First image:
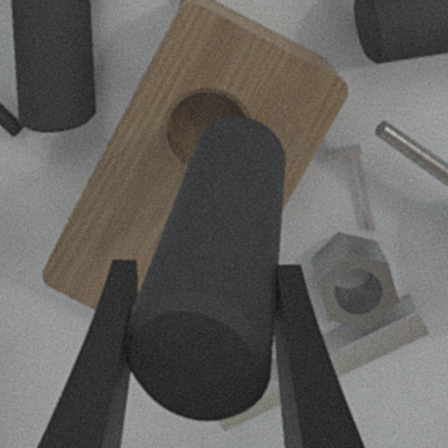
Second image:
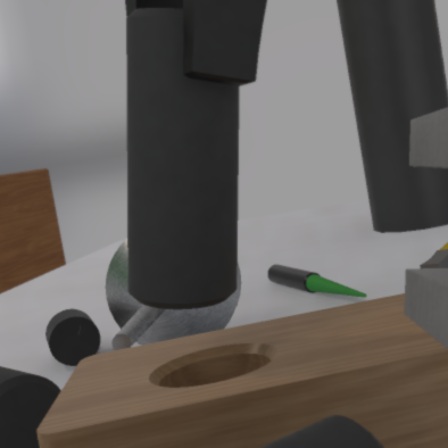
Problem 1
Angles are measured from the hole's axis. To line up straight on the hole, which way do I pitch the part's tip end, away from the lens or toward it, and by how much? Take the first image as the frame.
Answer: Away from the lens, 6°
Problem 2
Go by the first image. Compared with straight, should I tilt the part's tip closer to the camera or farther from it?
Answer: Farther from the camera.
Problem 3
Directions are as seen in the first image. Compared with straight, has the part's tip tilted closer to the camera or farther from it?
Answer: Closer to the camera.
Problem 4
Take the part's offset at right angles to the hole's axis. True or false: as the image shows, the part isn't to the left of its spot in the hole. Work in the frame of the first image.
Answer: True
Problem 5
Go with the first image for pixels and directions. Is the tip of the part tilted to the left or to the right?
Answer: The tip is tilted to the right.
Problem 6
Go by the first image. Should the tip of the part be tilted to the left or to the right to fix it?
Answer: The tip should be tilted to the left.
